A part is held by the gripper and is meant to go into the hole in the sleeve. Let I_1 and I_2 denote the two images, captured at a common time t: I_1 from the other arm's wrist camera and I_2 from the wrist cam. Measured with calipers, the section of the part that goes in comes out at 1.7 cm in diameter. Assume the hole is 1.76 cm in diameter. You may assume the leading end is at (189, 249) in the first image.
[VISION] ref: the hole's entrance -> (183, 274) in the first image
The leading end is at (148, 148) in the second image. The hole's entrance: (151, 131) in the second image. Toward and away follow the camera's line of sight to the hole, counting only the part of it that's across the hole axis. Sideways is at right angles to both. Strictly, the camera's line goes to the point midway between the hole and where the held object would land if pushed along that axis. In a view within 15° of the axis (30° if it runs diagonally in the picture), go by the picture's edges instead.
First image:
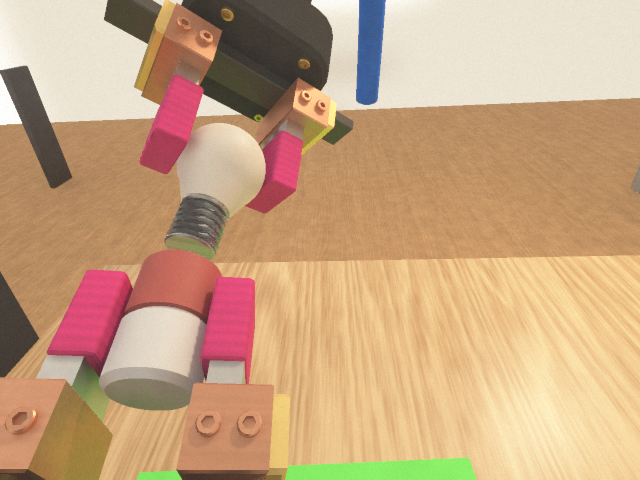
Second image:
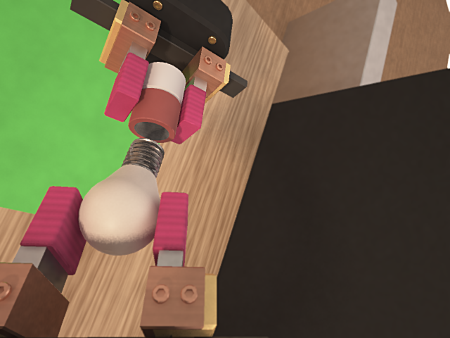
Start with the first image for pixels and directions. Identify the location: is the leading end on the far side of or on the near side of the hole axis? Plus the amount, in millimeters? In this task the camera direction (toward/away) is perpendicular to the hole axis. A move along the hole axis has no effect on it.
near side, 0.1 mm

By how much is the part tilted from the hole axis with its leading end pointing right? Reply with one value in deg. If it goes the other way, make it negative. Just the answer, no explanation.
-6

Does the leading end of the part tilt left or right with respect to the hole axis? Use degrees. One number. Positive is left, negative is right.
+6

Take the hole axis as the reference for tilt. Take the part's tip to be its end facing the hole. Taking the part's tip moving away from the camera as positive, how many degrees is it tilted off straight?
13°

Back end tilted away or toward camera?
toward
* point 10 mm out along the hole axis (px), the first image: (189, 250)
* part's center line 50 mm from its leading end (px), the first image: (232, 143)
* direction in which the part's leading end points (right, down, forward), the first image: [-0.16, 0.82, -0.54]
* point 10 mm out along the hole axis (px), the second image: (147, 148)
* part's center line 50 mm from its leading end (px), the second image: (111, 245)
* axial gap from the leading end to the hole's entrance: 10.0 mm
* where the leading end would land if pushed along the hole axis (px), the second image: (152, 131)
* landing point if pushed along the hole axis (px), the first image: (182, 274)
